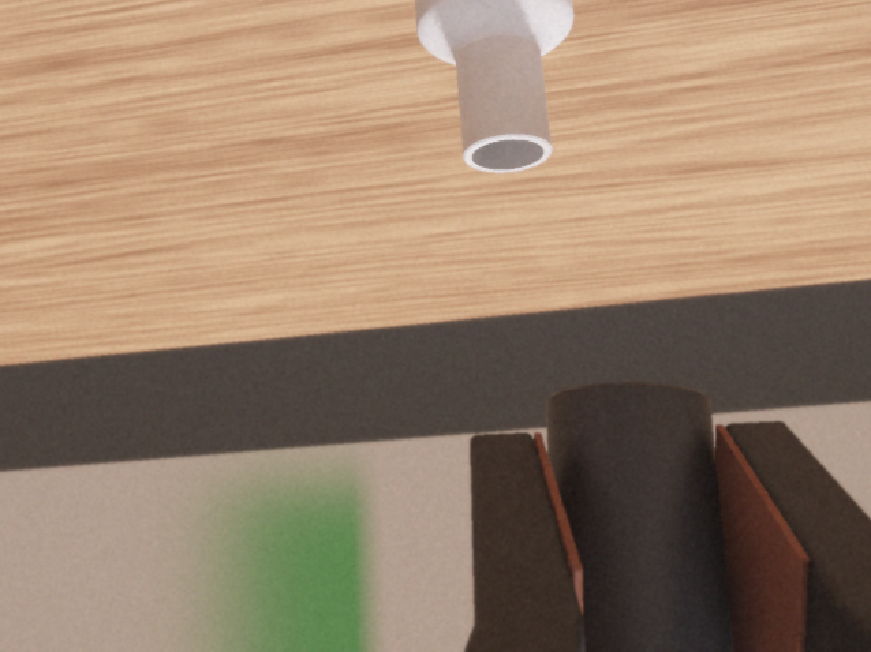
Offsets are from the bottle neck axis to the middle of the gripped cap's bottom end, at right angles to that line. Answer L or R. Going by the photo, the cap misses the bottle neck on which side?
R
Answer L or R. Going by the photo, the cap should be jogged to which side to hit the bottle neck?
L
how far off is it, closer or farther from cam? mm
closer, 11.5 mm
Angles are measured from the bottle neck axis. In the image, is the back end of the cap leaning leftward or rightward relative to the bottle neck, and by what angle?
Leftward, 4°
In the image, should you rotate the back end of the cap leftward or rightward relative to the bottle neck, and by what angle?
Rightward, 4°
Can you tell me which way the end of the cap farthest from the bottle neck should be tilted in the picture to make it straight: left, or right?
Right
